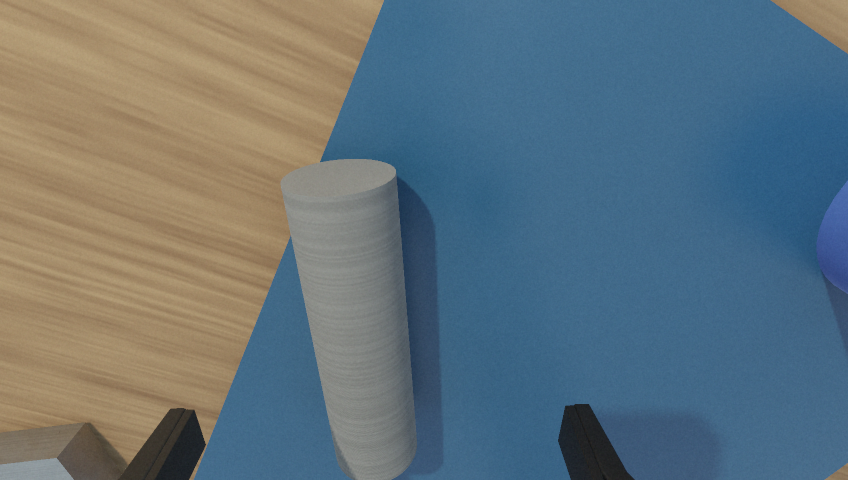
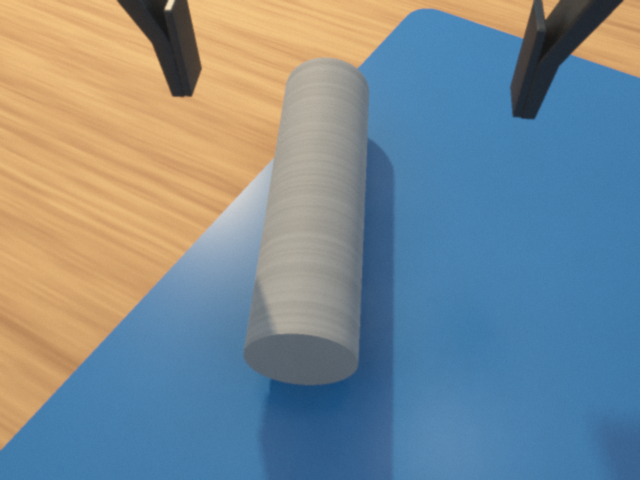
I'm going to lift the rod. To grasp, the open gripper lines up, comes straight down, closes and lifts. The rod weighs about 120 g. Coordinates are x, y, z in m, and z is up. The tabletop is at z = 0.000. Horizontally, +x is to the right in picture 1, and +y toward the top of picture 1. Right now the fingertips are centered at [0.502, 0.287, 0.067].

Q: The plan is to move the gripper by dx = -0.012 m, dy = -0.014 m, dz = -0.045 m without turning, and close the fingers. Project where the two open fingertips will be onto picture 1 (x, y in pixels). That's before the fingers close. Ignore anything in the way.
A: [229, 354] and [490, 352]

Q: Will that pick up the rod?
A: Yes
